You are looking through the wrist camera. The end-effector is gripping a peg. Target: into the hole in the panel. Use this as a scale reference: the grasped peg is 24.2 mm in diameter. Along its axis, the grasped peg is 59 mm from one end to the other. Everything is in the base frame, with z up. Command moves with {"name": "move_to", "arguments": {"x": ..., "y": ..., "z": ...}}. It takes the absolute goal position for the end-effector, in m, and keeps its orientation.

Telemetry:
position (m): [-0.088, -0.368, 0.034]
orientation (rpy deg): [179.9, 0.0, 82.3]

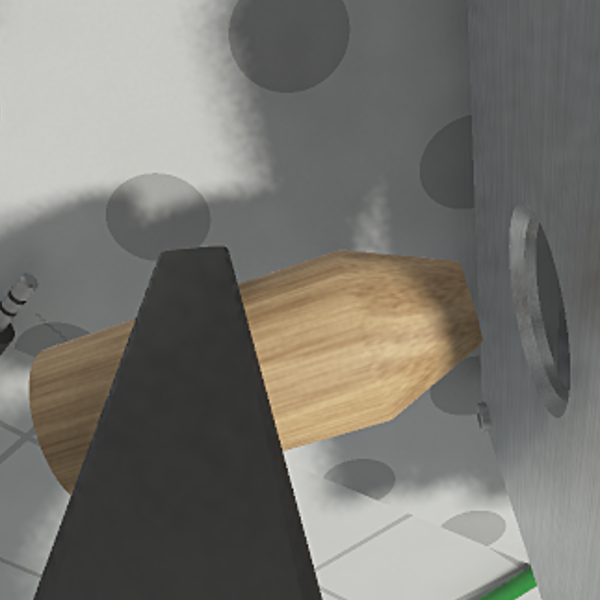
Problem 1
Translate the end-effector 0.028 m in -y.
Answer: {"name": "move_to", "arguments": {"x": -0.088, "y": -0.396, "z": 0.034}}
